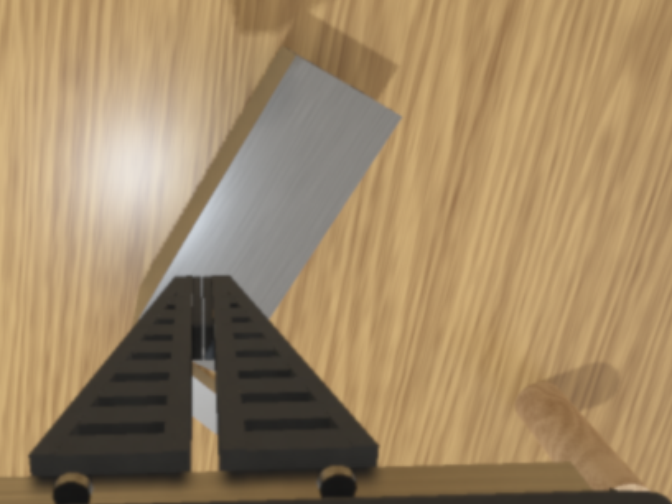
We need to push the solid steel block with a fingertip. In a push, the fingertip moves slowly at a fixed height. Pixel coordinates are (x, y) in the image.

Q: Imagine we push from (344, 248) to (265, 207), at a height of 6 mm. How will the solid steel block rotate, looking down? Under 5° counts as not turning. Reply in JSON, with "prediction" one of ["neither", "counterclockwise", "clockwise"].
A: {"prediction": "neither"}
